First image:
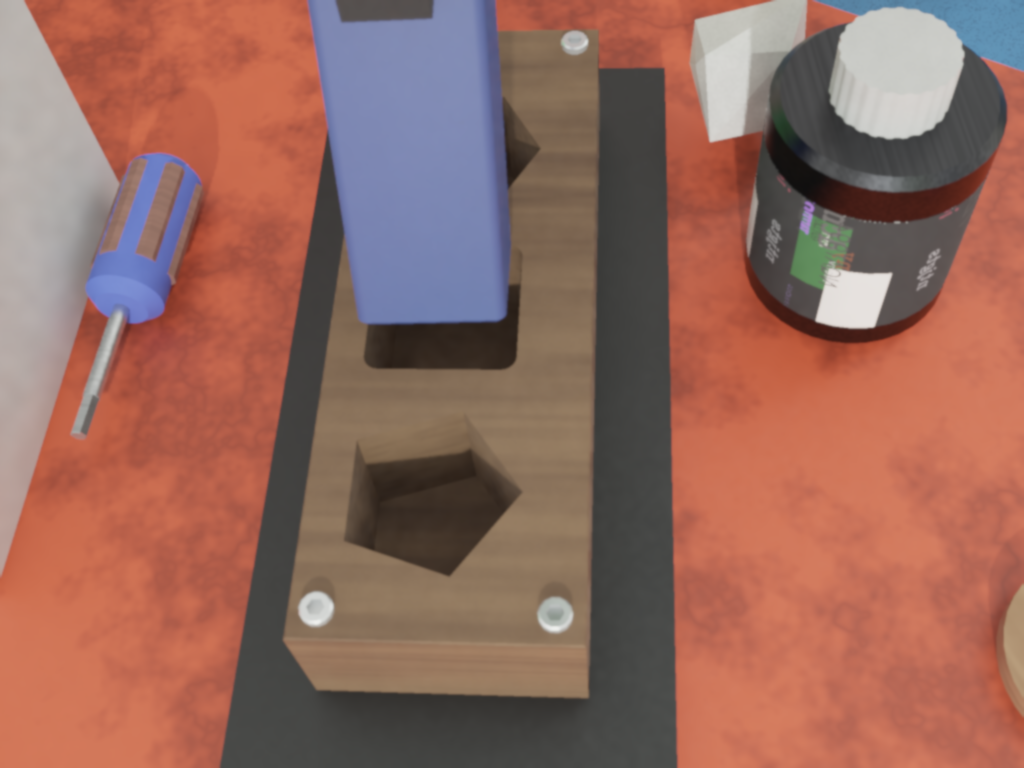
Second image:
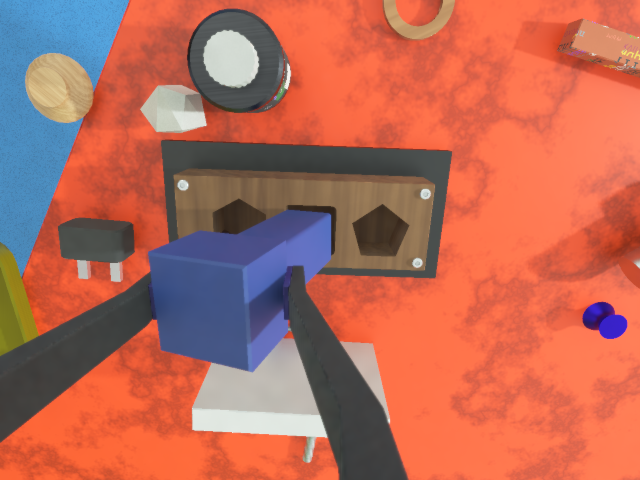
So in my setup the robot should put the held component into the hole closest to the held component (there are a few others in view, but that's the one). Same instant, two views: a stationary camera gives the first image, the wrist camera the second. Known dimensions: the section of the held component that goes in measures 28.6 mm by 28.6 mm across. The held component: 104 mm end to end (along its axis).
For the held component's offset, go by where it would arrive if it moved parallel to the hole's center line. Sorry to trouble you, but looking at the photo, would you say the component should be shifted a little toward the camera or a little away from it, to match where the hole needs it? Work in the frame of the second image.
toward
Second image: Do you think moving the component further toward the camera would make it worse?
No
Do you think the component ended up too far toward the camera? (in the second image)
No
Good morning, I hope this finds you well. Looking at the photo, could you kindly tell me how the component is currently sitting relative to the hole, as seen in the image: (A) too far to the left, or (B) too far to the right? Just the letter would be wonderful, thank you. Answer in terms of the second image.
A
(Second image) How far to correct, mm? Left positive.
-0.7 mm
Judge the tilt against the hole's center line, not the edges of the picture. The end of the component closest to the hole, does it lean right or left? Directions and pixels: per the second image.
It leans right.
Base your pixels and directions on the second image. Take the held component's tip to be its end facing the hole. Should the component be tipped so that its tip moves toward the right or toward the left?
Its tip should move toward the left.
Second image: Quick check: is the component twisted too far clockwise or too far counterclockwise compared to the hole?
counterclockwise
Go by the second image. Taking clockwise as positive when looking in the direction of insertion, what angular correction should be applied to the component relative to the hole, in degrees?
2°
